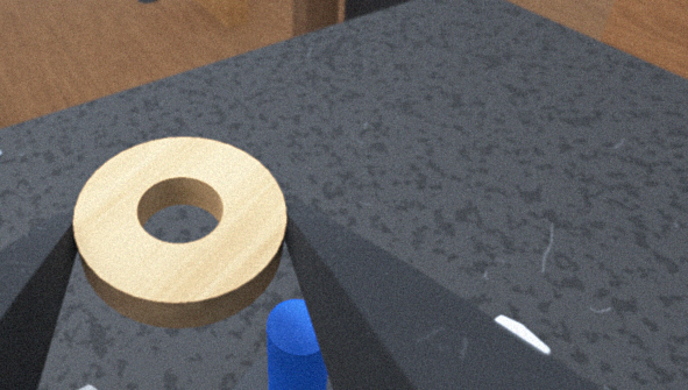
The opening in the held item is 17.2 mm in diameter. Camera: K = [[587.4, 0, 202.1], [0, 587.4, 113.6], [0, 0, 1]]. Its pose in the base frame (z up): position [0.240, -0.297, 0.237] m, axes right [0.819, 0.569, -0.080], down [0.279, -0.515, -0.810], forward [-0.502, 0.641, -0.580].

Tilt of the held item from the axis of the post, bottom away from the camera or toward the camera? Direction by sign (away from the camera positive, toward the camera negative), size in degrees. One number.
4.6
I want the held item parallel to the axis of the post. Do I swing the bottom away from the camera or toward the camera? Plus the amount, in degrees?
Toward, 4.6 degrees
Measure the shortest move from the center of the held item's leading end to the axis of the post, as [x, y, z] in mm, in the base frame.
[20.0, 14.4, 0.0]
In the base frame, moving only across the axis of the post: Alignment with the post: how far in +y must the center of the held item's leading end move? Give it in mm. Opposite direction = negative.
14.4
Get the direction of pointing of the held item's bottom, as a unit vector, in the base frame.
[-0.10, 0.03, -0.99]
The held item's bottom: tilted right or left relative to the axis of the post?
Left
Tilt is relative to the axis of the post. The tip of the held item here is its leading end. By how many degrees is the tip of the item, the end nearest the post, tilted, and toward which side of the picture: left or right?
3.9° to the left
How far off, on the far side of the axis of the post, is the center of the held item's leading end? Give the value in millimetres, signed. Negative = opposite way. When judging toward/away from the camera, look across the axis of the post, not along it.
-0.6
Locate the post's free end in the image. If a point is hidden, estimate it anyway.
[298, 321]
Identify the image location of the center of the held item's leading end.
[181, 236]
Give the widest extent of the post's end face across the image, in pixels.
50 px
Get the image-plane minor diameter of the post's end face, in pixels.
42 px
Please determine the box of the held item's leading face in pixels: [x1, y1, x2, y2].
[80, 164, 282, 329]
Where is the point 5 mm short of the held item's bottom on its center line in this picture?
[180, 220]
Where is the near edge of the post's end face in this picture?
[301, 343]
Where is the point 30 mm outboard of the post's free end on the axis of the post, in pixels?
[300, 234]
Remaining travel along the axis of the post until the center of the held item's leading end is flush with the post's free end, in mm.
31.8 mm
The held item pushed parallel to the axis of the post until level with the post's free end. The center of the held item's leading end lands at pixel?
[195, 328]
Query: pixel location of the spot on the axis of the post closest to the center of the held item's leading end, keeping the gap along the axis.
[300, 228]
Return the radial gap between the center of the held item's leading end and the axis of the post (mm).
24.7 mm
